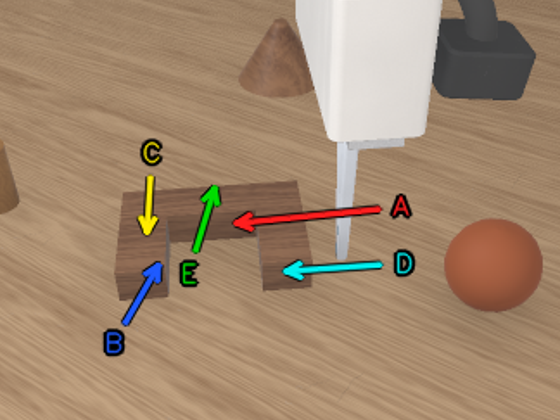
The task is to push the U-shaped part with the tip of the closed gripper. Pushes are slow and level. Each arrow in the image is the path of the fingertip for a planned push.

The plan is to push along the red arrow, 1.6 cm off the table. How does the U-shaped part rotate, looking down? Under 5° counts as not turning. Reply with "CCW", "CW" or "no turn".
no turn
